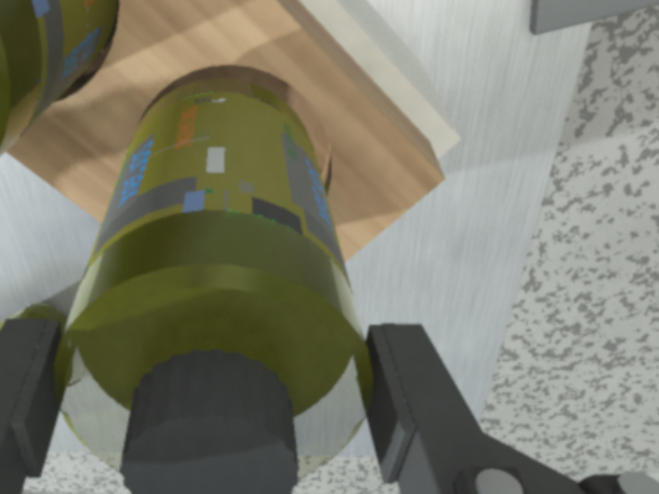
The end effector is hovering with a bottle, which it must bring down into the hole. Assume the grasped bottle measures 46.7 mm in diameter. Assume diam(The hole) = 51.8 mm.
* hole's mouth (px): (229, 175)
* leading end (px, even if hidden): (220, 178)
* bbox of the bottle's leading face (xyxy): [135, 85, 307, 254]
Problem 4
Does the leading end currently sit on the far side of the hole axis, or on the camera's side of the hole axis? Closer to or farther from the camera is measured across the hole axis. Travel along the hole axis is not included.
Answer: camera's side
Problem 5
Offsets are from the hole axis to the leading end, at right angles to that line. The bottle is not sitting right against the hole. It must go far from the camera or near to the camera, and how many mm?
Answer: Far from the camera, by 1.4 mm.
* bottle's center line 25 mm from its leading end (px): (219, 226)
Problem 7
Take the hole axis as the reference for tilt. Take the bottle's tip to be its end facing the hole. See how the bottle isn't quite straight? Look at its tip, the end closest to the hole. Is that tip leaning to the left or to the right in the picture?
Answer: Left
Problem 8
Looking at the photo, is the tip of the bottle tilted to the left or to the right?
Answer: To the left.
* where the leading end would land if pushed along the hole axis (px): (223, 168)
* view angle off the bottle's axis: 23 degrees
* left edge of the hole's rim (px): (131, 149)
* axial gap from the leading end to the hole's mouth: 5.7 mm
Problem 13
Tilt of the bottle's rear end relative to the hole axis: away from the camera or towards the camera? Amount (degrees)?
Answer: 1 degree towards
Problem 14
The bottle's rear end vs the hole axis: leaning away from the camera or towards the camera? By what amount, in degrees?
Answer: 1 degree towards
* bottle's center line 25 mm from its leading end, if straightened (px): (208, 227)
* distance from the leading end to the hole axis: 2.4 mm
